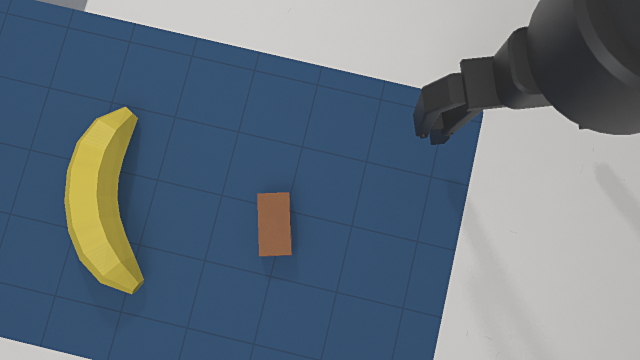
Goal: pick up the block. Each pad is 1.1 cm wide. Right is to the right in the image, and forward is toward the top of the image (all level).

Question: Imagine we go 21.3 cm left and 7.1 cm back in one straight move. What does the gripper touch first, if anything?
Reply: The banana
